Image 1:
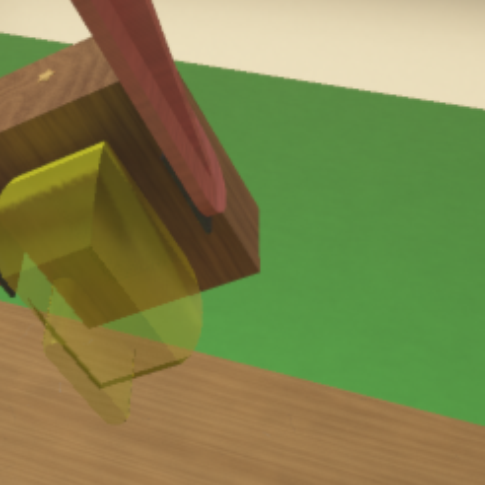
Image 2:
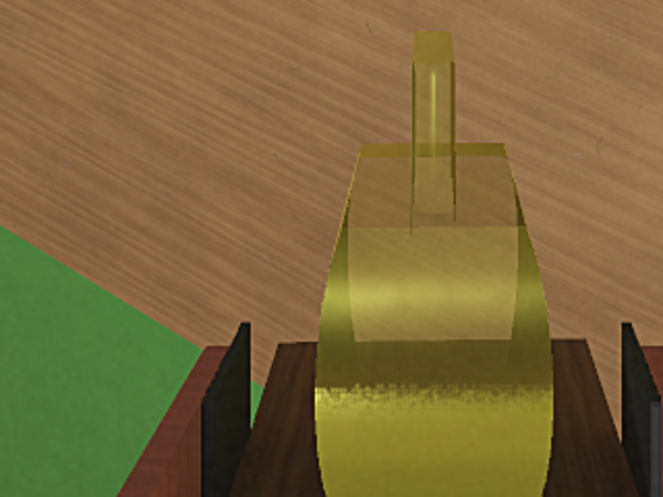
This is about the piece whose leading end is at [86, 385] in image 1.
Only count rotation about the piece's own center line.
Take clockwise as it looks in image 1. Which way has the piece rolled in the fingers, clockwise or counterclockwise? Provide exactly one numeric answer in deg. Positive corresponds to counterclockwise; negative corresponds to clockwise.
2
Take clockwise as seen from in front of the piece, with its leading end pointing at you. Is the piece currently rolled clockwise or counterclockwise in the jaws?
Counterclockwise
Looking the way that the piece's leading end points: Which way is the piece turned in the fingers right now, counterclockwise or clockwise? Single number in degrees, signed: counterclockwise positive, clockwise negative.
-2
